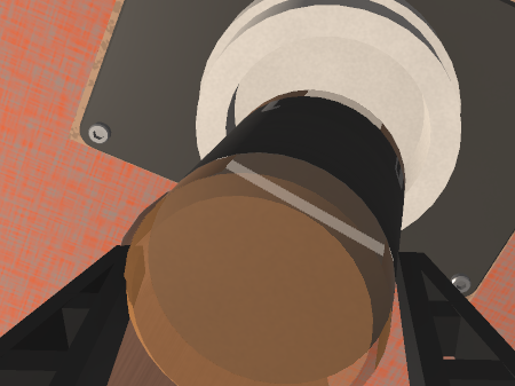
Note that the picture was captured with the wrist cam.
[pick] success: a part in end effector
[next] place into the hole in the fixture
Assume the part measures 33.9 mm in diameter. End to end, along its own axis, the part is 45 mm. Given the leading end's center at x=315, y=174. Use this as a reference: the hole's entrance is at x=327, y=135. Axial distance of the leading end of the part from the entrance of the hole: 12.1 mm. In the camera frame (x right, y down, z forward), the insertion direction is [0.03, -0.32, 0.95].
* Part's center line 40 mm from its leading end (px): x=258, y=290
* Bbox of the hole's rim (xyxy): [225, 36, 430, 224]
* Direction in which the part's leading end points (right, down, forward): [0.17, -0.22, 0.96]
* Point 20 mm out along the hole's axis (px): x=324, y=182
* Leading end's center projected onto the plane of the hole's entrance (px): x=318, y=147

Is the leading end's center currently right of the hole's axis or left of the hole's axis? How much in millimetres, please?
Left, 1.8 mm

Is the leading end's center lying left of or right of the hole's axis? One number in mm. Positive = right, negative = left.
-1.8

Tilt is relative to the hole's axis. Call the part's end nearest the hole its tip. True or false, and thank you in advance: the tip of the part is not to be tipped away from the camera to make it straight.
True

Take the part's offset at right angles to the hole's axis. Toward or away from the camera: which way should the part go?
Toward the camera

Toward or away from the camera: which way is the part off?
Away from the camera

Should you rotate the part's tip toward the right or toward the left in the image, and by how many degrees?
Toward the left, 8°
